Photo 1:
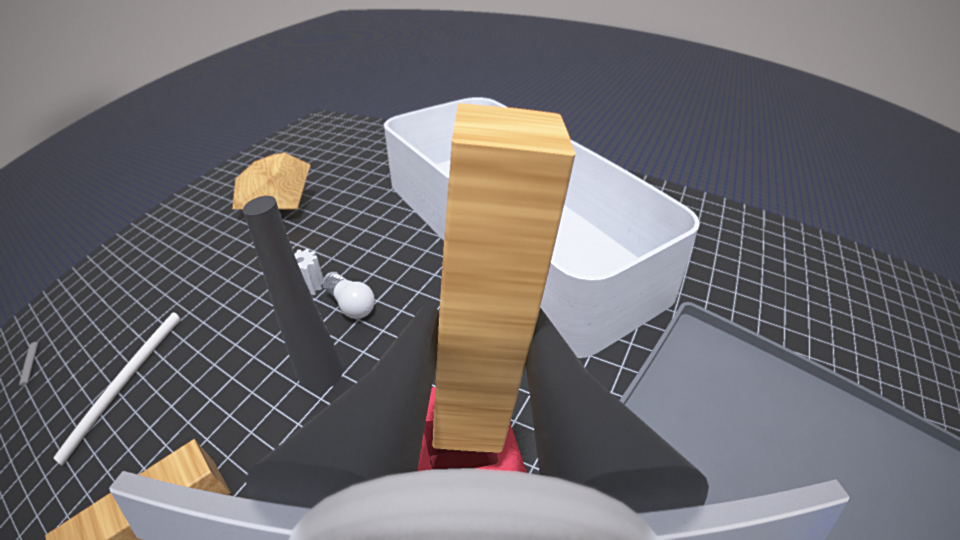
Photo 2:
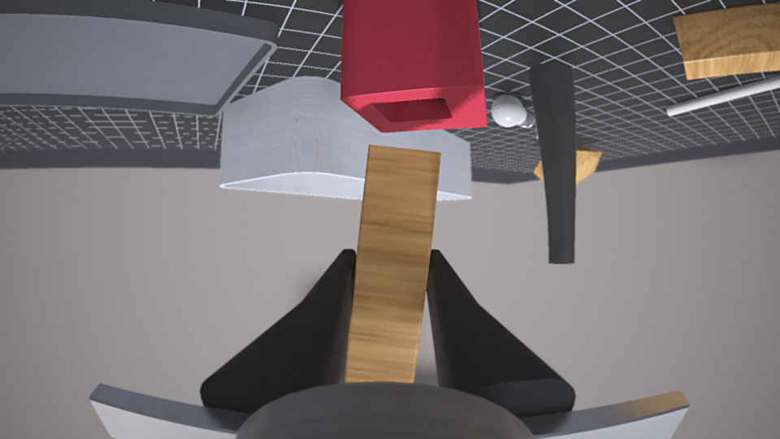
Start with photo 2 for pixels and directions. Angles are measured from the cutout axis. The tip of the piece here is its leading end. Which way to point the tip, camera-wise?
Away from the camera.
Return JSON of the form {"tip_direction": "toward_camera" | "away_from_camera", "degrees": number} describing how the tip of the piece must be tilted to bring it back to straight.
{"tip_direction": "away_from_camera", "degrees": 2}
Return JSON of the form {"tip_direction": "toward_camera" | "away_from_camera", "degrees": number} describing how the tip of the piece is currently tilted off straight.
{"tip_direction": "toward_camera", "degrees": 2}
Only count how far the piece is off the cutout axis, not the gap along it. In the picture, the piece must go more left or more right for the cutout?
More right
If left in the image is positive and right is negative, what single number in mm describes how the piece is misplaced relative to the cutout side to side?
+4 mm
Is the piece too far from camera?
No
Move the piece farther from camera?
Yes
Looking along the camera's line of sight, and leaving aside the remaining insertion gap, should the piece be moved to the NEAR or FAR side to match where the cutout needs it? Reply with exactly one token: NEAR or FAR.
FAR
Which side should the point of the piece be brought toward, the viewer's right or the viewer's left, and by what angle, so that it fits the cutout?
The viewer's left, 7°
